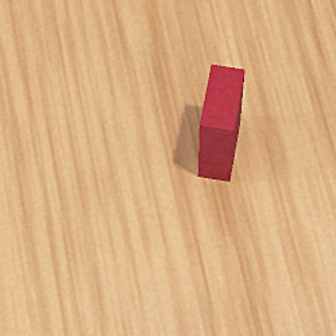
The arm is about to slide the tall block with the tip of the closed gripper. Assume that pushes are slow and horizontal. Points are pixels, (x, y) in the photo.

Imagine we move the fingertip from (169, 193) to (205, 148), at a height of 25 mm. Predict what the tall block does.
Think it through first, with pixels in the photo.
In the photo, it goes mostly up.
The center of mass is at (220, 124). Projected to the push's height, it's at (220, 129).
The push's line passes through the center of mass.
Pushing up, through the center of mass, slides it with almost no turn.
Answer: It slides along with almost no turn.
